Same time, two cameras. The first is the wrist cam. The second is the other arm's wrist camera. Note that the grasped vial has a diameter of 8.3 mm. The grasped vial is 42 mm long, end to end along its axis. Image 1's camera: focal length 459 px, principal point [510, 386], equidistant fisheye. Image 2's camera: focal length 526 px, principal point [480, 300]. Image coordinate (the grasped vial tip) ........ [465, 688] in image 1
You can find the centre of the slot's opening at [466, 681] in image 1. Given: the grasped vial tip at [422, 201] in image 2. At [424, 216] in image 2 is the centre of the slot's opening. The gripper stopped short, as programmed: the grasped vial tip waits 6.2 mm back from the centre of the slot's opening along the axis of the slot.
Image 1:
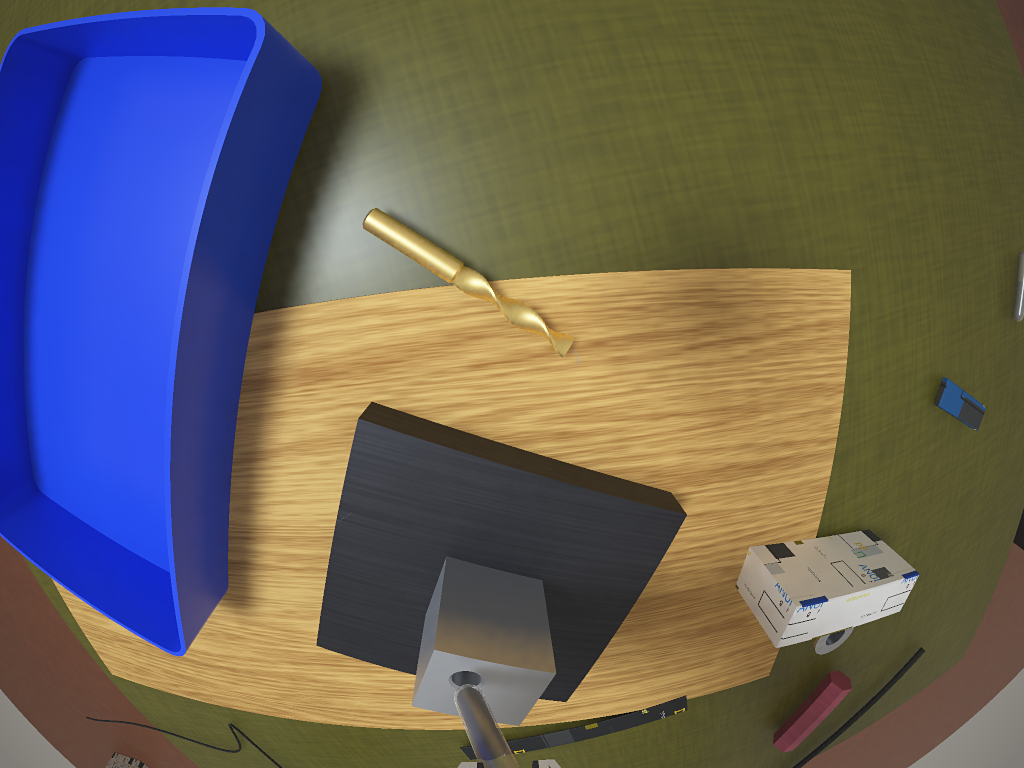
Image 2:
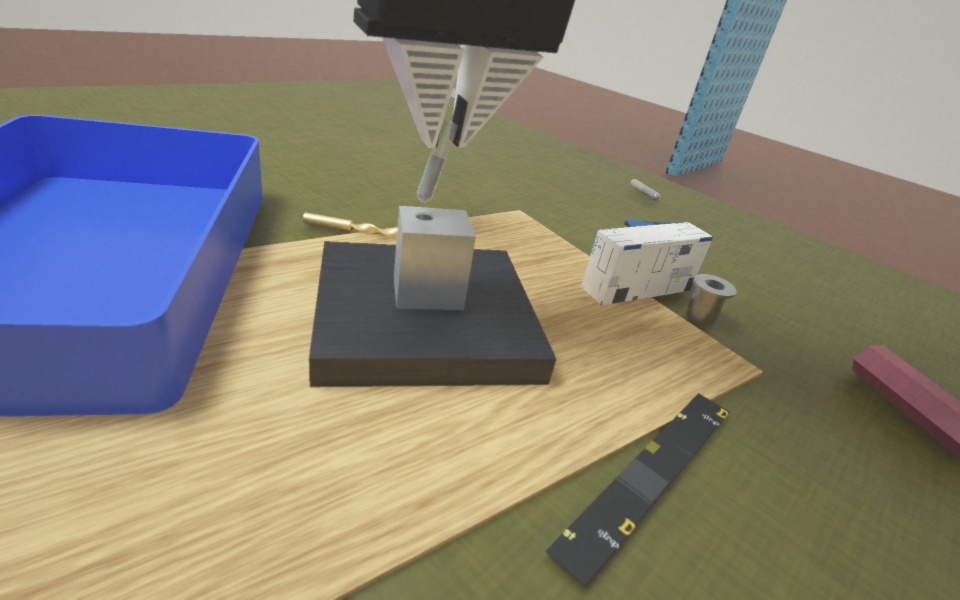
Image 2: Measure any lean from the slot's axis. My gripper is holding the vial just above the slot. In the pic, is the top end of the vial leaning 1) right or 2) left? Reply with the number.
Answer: 1
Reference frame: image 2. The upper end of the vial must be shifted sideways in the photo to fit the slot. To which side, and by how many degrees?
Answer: Left, 14°
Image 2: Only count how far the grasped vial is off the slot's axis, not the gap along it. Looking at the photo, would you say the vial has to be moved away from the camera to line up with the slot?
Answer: No
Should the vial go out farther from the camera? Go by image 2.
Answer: No
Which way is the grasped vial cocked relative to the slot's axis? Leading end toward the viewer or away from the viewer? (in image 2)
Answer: Toward
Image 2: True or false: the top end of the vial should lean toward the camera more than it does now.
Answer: True
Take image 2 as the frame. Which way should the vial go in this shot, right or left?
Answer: It should go right.
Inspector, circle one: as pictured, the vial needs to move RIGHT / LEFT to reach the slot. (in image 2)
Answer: Right
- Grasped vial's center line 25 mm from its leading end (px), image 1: [494, 755]
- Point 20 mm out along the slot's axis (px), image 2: [428, 179]
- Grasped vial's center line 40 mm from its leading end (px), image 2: [449, 126]
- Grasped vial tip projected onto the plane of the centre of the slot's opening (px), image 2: [421, 212]
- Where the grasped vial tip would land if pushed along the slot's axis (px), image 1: [465, 672]
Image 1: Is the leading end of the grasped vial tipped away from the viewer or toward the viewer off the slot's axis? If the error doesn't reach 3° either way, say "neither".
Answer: Away
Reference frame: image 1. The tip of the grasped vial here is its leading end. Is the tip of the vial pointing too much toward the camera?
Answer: No
